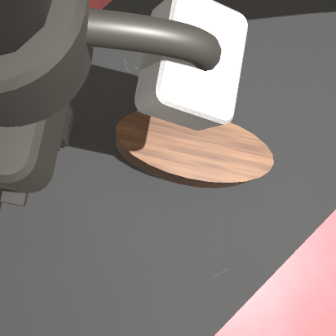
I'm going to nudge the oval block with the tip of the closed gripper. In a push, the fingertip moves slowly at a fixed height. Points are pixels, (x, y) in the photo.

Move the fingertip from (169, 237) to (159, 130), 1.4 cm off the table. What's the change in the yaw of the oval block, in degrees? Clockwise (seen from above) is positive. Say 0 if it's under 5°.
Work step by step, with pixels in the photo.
In the photo, it goes mostly up.
The center of mass is at (189, 150).
The push's line passes left of the center of mass.
Pushing up, left of the center of mass, turns it clockwise.
Answer: 43
